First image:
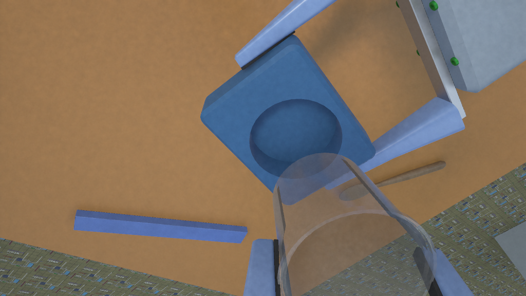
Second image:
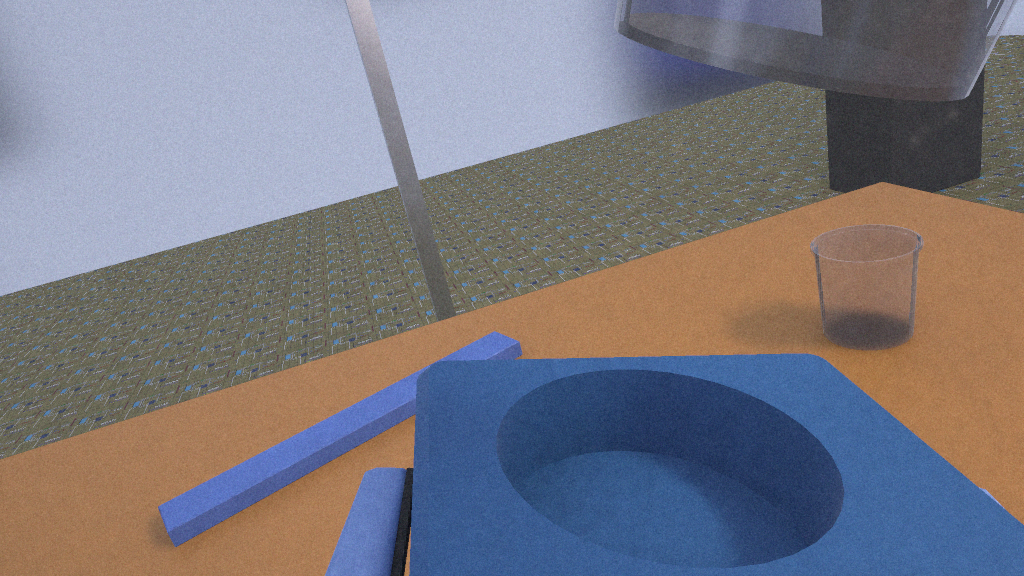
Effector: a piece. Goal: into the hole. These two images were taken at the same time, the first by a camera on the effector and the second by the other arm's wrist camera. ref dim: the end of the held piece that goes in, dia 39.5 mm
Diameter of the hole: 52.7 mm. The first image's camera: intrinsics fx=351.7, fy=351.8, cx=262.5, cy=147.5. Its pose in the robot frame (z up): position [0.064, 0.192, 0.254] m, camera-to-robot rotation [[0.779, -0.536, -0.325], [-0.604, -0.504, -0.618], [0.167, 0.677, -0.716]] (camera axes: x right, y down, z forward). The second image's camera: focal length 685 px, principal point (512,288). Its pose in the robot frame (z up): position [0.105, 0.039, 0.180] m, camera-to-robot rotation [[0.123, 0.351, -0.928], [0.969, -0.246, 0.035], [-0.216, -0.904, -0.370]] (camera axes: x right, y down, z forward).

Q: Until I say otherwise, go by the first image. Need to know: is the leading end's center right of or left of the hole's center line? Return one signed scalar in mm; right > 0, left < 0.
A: 6.2

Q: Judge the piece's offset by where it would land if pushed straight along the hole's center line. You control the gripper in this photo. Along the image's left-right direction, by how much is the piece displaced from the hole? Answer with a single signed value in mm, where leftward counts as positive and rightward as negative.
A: -6.2 mm

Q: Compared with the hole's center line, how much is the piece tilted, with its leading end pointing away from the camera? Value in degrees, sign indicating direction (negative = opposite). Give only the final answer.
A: 8

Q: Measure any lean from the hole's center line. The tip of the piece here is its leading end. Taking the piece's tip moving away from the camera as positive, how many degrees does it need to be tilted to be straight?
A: -8°

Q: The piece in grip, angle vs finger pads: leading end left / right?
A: left

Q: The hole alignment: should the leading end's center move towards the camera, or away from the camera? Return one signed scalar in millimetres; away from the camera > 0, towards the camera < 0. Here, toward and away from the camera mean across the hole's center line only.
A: 8.0

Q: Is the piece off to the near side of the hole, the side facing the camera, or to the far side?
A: near
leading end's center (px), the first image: (320,196)
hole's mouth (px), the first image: (295,141)
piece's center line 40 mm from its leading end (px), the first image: (351,263)
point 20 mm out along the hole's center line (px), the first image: (299,161)
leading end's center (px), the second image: (780,53)
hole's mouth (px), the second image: (662,446)
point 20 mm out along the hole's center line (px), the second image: (677,330)
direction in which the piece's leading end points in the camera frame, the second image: [-0.13, 0.87, 0.48]
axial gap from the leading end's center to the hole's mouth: 59.3 mm
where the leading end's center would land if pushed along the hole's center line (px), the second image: (712,479)
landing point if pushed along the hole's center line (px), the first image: (304,127)

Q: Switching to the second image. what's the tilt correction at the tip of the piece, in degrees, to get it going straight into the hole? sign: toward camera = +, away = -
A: +6°
